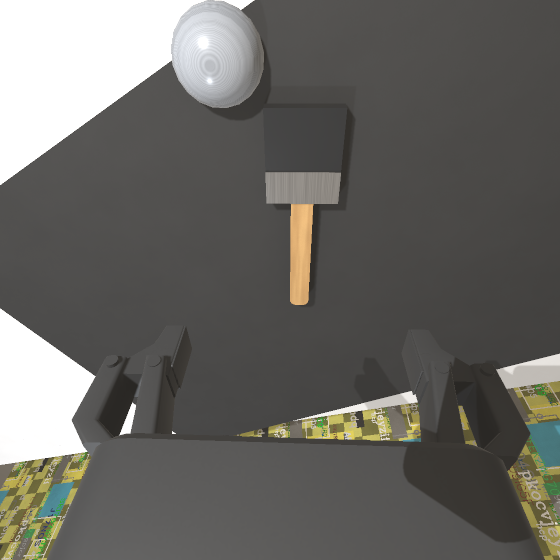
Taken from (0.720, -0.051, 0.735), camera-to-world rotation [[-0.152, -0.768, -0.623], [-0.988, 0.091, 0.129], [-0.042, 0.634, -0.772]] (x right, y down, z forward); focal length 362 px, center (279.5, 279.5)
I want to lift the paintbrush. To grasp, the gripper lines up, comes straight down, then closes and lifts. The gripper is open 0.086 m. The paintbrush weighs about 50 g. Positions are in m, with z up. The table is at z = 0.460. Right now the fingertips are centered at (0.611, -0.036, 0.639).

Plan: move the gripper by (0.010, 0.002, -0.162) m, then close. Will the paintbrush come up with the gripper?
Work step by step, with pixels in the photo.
Open fingertips: (235, 161) and (353, 161)
Their height above the table: 0.016 m
Way in: clear.
Between the pads: nothing. They close 0.004 m short of it.
Answer: No
